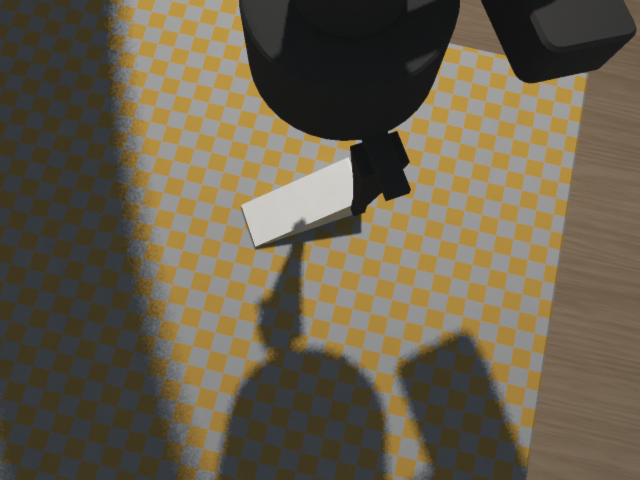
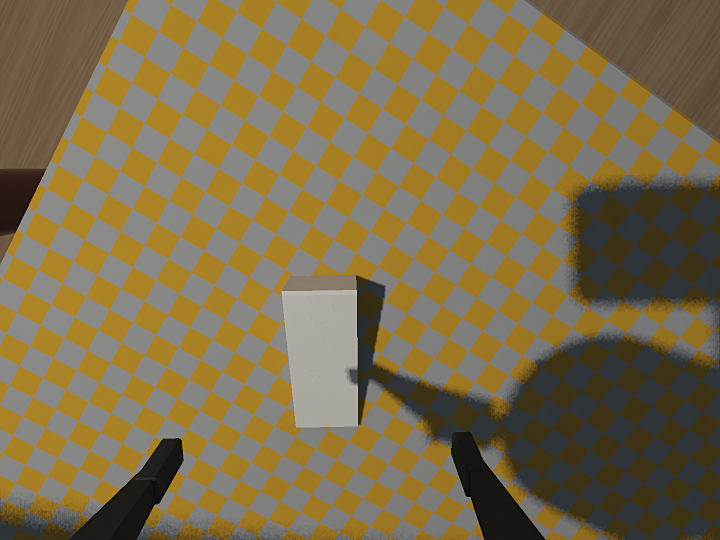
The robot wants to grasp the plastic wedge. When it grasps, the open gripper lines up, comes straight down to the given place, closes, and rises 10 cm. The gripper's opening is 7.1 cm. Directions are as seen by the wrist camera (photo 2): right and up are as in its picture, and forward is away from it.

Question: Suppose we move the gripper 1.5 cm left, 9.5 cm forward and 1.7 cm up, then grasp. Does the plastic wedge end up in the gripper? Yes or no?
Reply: Yes

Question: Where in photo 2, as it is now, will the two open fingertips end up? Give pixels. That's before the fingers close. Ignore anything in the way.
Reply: (227, 336) and (380, 333)

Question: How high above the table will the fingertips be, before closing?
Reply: 1.5 cm
